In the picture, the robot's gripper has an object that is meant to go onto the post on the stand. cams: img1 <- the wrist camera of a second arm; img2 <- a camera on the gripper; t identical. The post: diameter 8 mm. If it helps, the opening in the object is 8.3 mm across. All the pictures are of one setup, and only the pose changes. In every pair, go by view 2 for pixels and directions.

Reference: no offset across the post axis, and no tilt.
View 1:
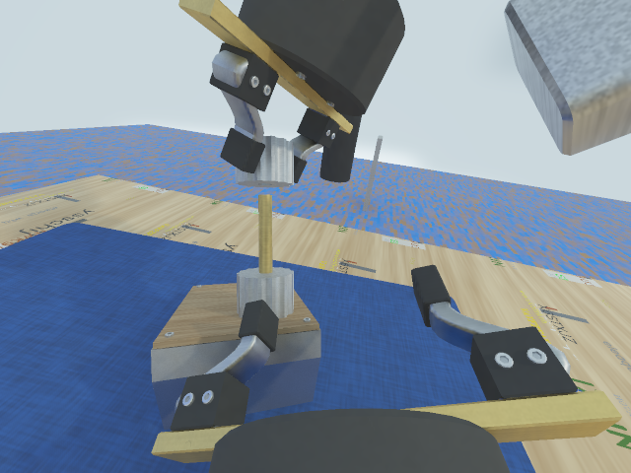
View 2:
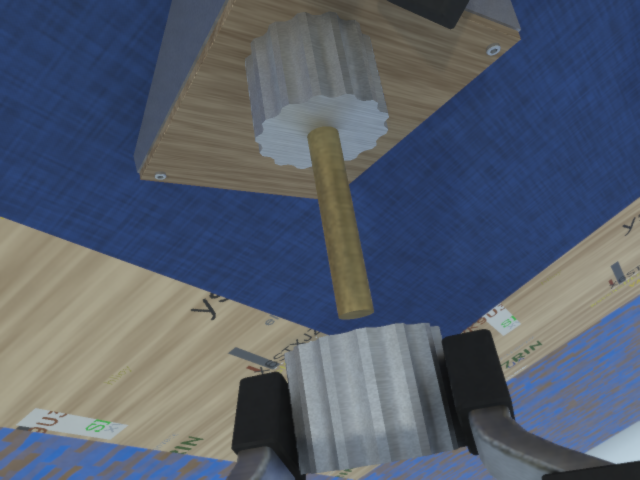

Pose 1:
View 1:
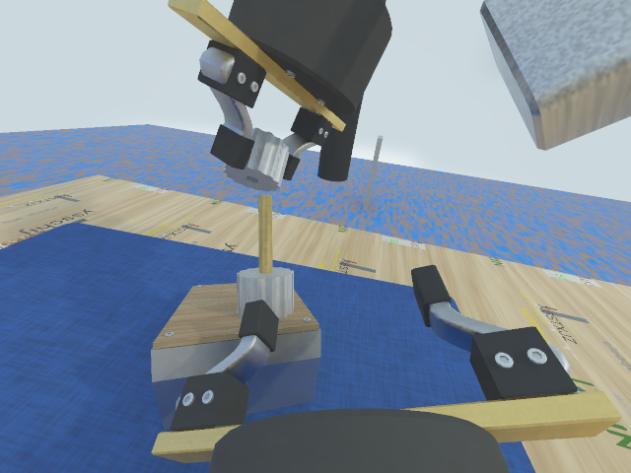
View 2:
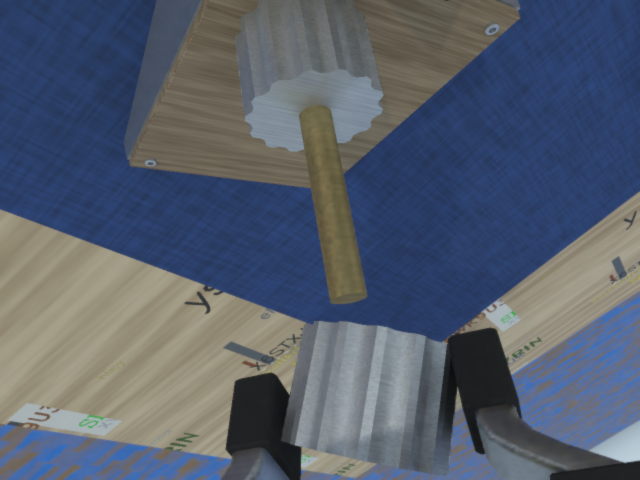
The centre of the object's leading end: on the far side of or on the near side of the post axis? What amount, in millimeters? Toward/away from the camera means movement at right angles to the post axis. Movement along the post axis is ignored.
Far side, 5.8 mm
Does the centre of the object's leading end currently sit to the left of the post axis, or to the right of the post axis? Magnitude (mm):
Right, 5.0 mm
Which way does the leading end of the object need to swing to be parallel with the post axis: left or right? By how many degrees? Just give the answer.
Left, 20°
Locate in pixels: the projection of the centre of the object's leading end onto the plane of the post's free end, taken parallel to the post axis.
(372, 300)
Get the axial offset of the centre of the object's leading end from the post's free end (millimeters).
9.1 mm

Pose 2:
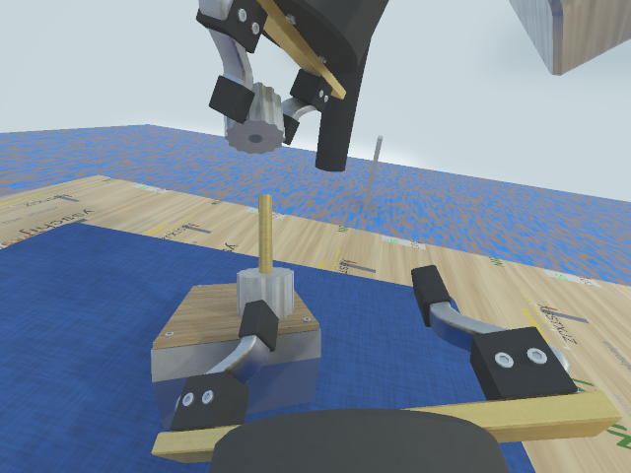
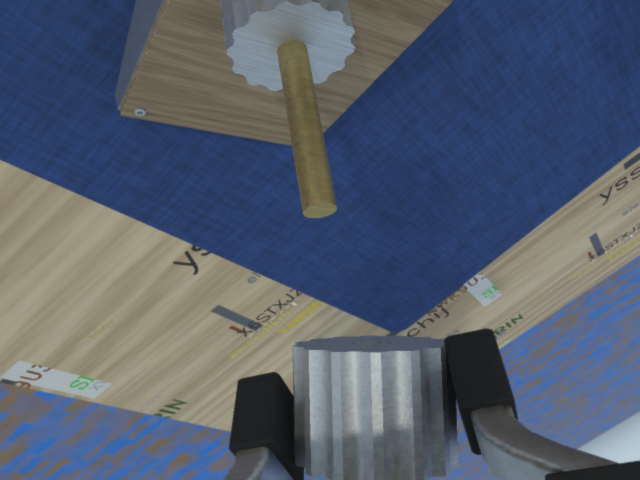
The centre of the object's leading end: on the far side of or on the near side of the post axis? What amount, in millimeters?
Far side, 1.0 mm
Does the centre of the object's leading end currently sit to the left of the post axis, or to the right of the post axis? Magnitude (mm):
Right, 6.1 mm
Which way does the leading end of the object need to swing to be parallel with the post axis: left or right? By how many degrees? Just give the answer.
Left, 9°
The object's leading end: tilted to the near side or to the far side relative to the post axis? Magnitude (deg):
Near side, 15°
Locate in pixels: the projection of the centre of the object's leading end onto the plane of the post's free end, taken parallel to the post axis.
(345, 207)
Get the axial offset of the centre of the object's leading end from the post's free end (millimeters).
31.8 mm

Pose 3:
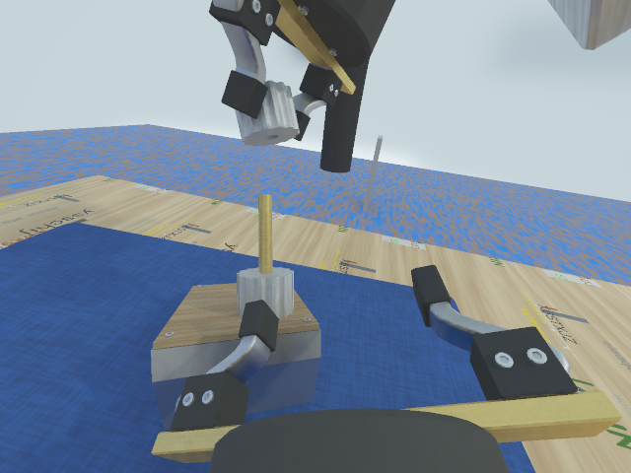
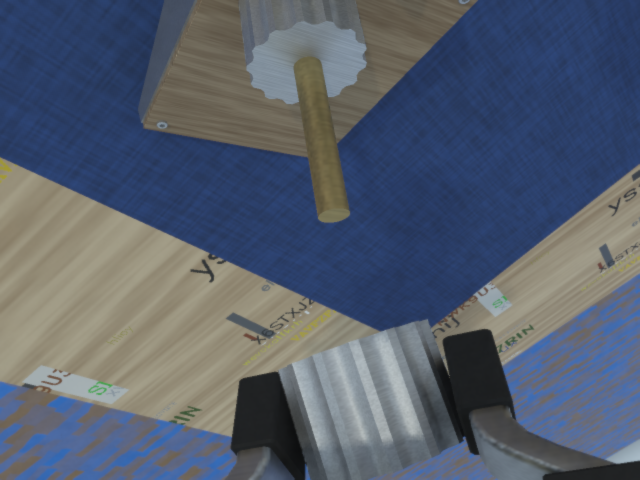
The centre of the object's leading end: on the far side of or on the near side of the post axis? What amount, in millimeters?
Near side, 4.7 mm
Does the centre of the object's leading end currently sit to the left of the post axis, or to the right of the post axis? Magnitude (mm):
Left, 0.9 mm
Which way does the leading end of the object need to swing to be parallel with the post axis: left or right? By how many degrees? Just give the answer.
Right, 9°
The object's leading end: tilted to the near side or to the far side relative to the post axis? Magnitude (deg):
Near side, 8°
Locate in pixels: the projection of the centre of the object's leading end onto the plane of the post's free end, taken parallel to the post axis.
(328, 208)
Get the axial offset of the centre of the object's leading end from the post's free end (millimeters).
33.2 mm

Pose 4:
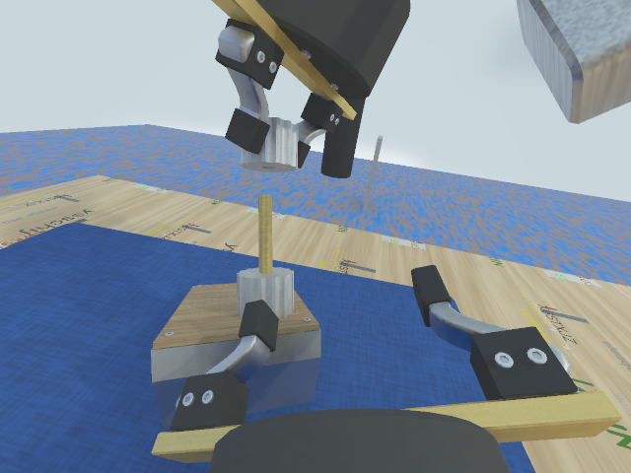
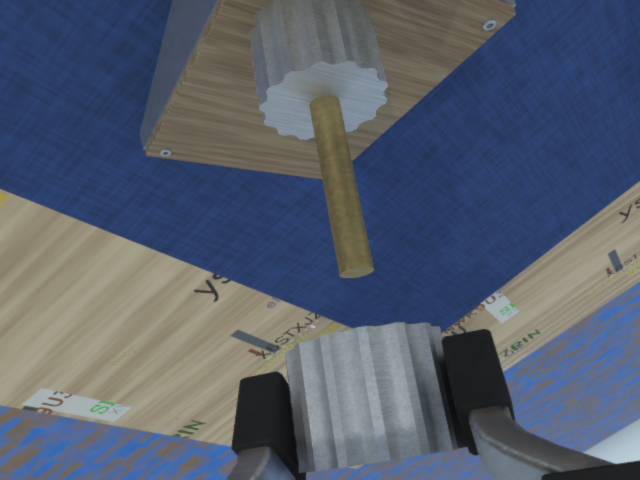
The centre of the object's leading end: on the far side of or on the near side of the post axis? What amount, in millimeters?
Near side, 1.6 mm
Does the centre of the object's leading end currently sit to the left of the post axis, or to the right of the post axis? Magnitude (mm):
Left, 1.7 mm
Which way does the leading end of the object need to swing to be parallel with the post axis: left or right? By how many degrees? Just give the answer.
Left, 1°
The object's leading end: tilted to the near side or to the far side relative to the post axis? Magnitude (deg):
Far side, 1°
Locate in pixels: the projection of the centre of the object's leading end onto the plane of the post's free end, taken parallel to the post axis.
(349, 272)
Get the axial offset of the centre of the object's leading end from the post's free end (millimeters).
16.3 mm

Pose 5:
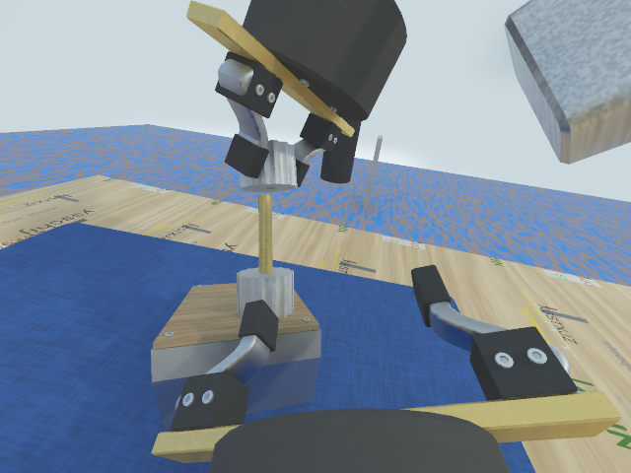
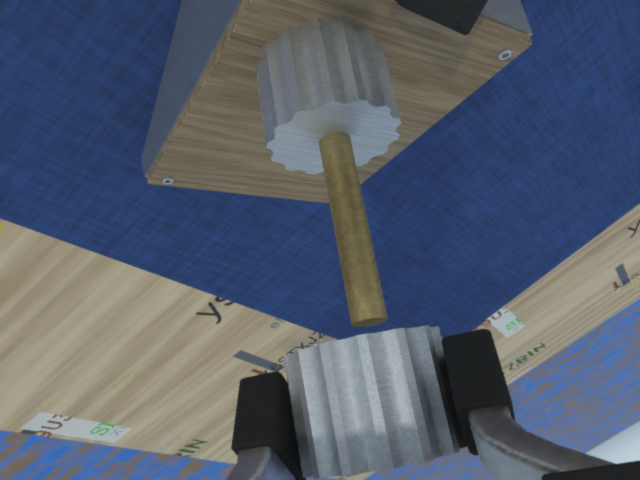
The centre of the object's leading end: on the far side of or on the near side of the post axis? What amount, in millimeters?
Near side, 0.5 mm
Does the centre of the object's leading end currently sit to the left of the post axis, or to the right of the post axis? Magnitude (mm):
Left, 2.7 mm
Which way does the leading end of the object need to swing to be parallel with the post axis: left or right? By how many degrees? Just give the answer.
Right, 1°
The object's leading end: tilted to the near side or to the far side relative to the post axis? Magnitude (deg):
Near side, 4°
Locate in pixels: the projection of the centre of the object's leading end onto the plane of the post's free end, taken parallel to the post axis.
(357, 324)
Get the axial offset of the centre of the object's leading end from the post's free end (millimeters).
4.2 mm
